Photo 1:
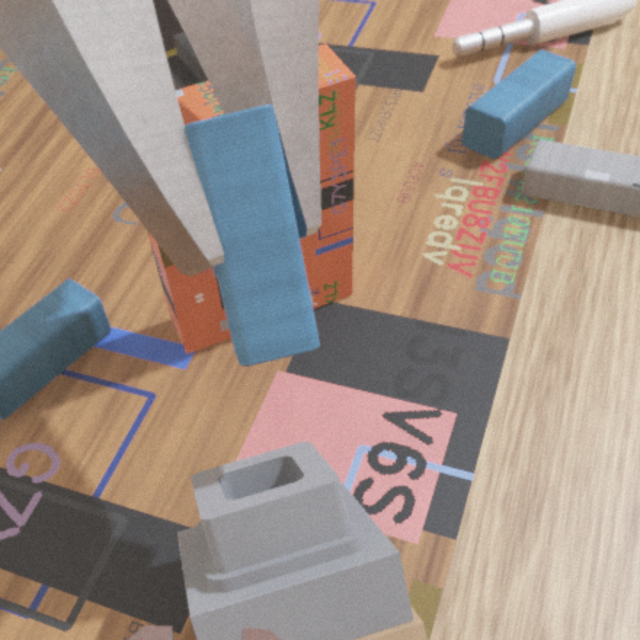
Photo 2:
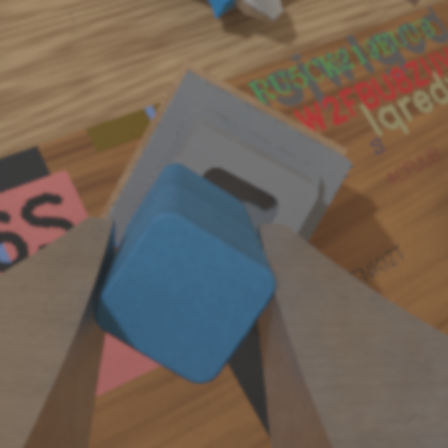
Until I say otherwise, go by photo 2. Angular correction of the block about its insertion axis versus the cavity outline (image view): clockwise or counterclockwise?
counterclockwise
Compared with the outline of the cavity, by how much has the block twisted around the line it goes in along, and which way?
Clockwise, 4°.
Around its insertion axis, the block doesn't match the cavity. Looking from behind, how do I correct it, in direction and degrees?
Counter-clockwise by 4°
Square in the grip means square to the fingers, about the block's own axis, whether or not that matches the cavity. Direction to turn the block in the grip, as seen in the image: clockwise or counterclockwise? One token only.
counterclockwise
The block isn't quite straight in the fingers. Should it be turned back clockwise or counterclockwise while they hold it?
It should be turned back counterclockwise, 31 degrees.
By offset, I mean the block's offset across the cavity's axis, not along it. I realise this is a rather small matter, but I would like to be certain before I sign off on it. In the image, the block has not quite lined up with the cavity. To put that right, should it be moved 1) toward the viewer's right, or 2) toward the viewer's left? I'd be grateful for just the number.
1
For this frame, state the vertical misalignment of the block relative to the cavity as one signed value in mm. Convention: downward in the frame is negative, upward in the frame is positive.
+5 mm
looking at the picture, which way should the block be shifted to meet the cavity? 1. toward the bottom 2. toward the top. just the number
1
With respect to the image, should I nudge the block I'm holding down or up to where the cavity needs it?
down
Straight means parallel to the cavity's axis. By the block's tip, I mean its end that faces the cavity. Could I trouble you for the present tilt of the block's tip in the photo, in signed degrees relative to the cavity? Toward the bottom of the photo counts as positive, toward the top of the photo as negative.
+3°
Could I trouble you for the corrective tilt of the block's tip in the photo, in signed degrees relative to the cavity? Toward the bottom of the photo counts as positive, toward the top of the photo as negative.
-3°
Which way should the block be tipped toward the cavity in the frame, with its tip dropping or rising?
rising
